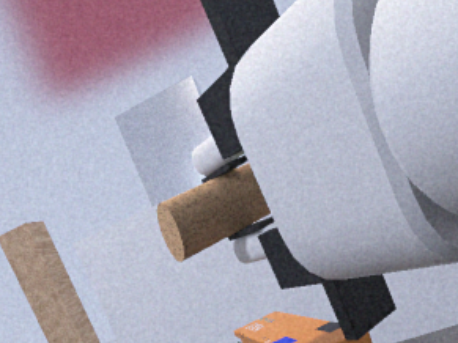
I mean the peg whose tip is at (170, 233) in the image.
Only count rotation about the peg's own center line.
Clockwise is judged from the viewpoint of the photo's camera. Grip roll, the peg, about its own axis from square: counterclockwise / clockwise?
Clockwise

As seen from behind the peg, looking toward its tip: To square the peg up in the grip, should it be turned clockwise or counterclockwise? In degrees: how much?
Clockwise, 17°

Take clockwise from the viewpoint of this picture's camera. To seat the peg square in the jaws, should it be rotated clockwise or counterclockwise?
Counterclockwise
